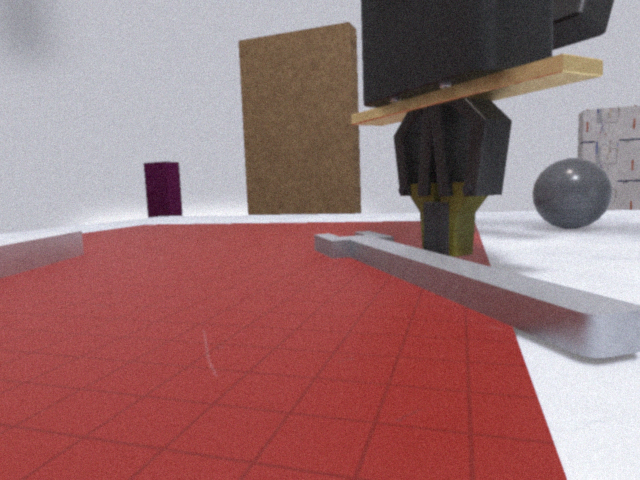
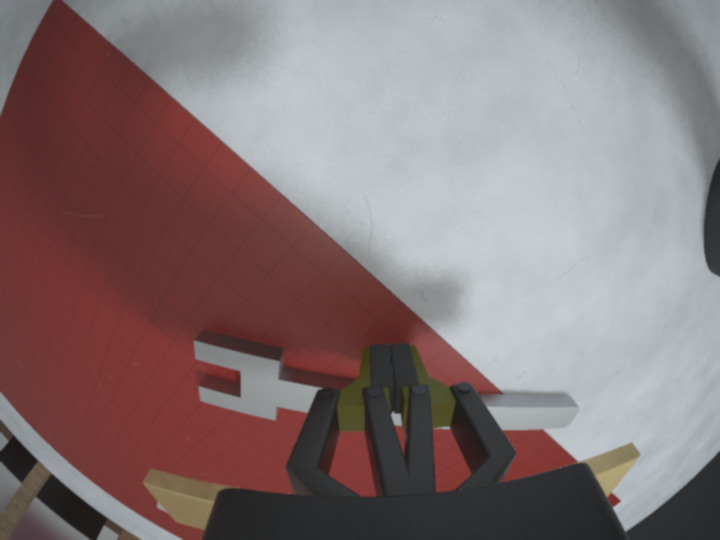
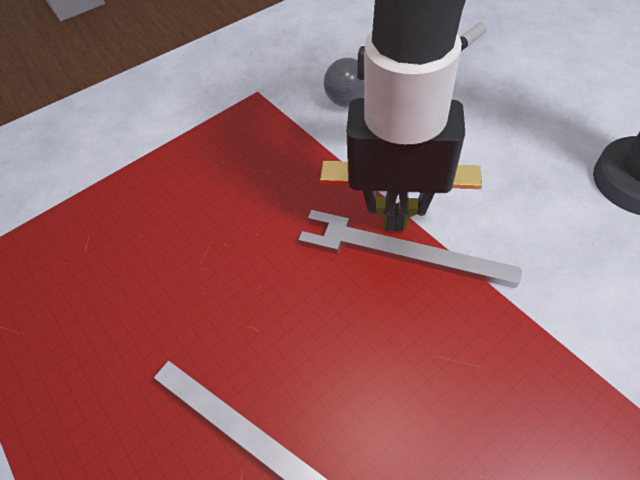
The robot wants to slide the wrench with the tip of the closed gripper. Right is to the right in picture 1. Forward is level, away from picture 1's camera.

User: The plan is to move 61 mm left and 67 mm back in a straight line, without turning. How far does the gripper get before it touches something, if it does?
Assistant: About 12 mm
